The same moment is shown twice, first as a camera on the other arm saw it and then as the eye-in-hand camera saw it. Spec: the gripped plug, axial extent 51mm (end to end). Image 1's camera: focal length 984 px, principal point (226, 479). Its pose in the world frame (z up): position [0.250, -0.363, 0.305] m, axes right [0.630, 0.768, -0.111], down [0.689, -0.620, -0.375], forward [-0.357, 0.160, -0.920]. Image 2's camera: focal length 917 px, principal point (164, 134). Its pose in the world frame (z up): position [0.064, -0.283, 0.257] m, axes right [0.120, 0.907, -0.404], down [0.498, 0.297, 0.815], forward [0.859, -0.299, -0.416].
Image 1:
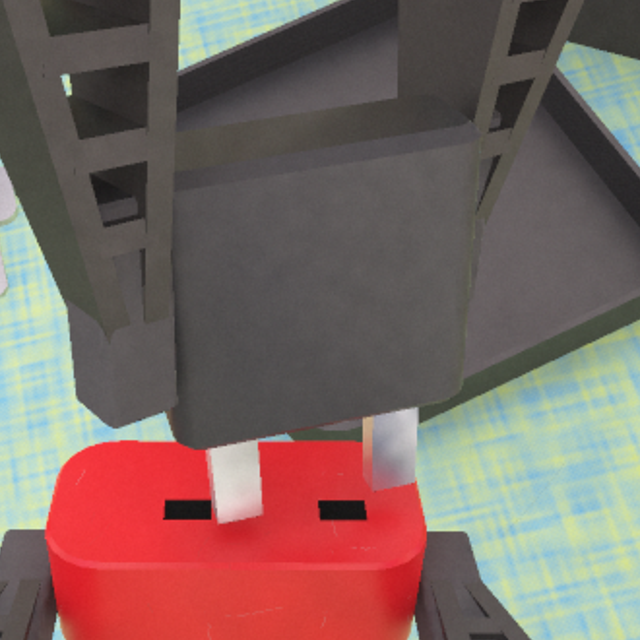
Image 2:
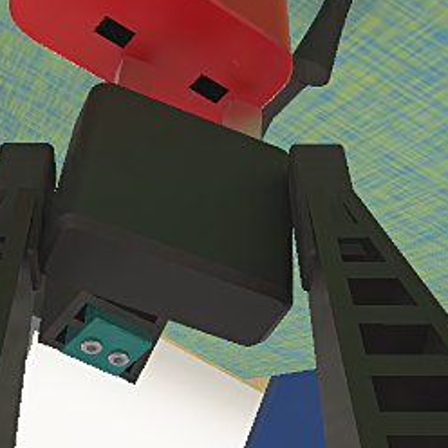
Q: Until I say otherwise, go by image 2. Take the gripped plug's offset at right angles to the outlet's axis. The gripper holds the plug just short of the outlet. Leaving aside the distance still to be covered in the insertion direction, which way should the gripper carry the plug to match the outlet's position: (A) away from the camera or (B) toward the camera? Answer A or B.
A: B

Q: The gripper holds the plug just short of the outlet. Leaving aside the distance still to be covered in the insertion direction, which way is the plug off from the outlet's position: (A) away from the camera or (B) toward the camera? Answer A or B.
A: A

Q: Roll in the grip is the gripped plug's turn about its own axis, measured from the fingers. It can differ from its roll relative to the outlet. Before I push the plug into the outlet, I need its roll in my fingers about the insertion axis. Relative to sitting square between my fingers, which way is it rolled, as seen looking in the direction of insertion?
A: Clockwise

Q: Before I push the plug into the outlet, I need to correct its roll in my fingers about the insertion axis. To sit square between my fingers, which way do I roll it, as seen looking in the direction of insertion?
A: Counterclockwise

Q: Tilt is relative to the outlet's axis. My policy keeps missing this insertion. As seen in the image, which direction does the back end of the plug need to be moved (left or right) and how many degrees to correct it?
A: Right, 3 degrees

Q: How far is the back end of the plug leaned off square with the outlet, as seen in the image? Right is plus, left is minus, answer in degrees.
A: -3°

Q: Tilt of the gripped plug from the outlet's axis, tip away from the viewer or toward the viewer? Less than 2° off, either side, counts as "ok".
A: Away

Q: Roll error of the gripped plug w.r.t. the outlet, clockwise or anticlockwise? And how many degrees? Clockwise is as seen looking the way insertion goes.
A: 14° anticlockwise

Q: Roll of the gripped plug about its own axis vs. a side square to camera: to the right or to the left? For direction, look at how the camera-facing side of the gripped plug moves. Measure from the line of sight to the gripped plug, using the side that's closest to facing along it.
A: Right
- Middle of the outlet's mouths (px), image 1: (264, 509)
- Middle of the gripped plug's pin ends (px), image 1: (313, 497)
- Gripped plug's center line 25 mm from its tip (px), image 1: (308, 341)
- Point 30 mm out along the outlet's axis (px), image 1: (270, 325)
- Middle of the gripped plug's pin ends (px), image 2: (190, 88)
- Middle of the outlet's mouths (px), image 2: (162, 61)
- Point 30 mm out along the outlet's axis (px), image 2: (153, 172)
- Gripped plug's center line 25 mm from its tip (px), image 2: (178, 173)
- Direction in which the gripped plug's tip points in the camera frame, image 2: [0.10, -0.62, 0.78]
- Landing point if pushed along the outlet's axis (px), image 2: (190, 79)
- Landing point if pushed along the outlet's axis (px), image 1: (312, 511)
